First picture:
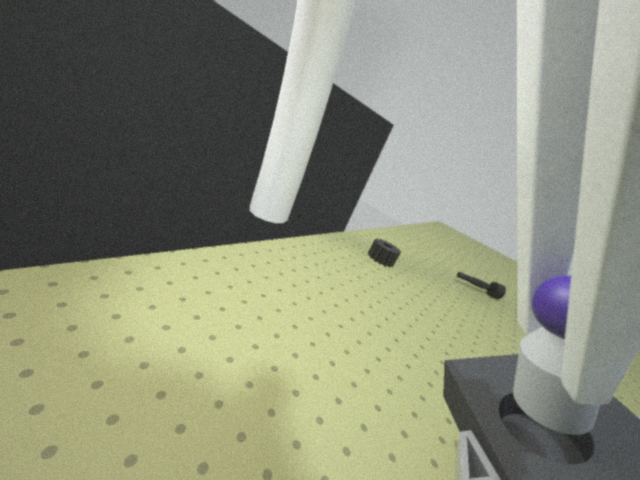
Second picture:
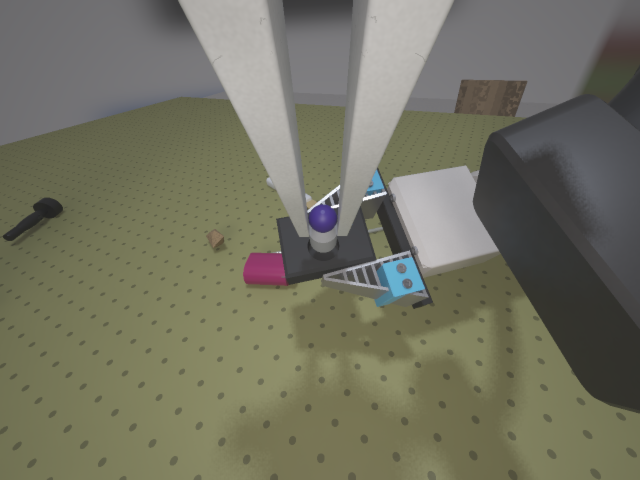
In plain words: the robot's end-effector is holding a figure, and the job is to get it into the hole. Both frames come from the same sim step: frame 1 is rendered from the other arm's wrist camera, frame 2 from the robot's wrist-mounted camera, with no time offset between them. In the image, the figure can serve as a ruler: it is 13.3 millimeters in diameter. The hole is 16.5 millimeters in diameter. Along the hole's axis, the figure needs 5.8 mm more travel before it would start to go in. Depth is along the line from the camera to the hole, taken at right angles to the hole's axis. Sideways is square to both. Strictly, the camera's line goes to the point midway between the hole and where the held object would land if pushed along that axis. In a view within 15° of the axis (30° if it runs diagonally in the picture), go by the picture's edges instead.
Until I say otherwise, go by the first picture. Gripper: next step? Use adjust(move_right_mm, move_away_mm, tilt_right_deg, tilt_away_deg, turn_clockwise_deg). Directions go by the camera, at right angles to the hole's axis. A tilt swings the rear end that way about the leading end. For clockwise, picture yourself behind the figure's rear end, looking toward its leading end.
adjust(-0.6, -0.4, 0, 0, 0)
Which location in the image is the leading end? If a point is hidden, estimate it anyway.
(550, 404)
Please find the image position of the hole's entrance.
(542, 423)
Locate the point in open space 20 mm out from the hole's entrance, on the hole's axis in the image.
(557, 351)
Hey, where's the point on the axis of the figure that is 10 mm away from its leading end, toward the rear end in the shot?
(558, 368)
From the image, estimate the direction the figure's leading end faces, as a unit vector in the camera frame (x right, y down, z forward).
[0.12, 0.94, 0.33]
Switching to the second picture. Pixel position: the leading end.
(323, 240)
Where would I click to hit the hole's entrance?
(323, 245)
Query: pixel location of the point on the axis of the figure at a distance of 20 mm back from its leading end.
(323, 223)
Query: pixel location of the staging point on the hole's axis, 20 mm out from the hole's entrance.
(323, 230)
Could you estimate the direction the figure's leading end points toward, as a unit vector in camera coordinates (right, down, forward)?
[0.00, 0.39, 0.92]
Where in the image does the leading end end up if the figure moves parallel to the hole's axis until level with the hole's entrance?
(323, 244)
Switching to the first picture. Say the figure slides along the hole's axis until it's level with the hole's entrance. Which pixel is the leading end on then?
(546, 424)
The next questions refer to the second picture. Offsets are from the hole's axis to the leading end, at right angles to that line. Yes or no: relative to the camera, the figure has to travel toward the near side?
Yes
